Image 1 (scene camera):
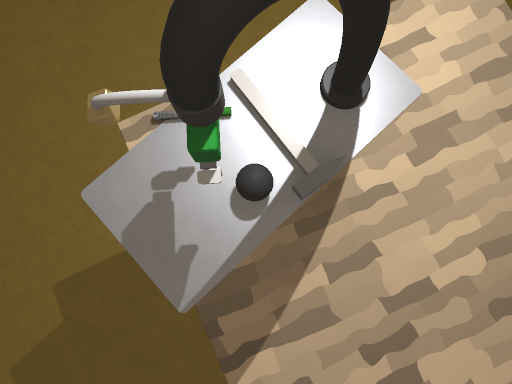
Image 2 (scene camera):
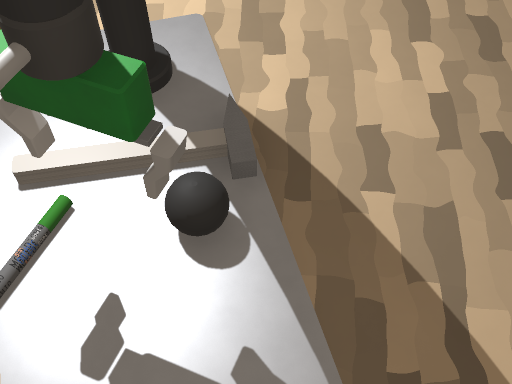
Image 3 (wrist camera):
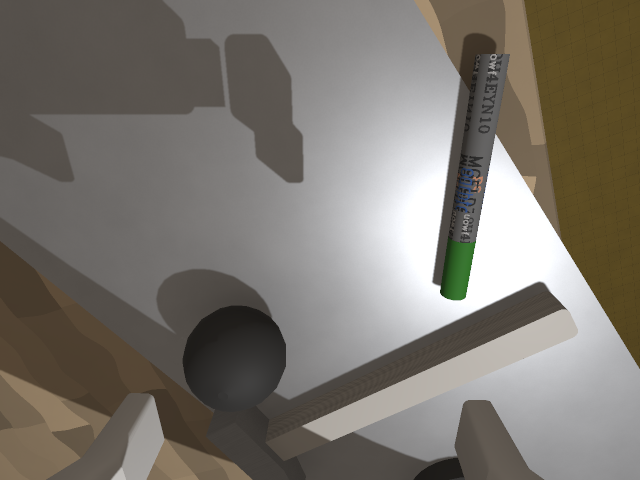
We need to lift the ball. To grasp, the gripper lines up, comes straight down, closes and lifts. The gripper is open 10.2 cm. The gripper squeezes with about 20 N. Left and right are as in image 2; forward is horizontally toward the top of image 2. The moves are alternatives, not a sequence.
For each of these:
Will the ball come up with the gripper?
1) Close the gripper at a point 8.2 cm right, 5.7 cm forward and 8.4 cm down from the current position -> No.
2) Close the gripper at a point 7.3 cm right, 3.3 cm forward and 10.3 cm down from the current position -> Yes.
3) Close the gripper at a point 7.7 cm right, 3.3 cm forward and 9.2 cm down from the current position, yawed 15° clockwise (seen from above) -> Yes.
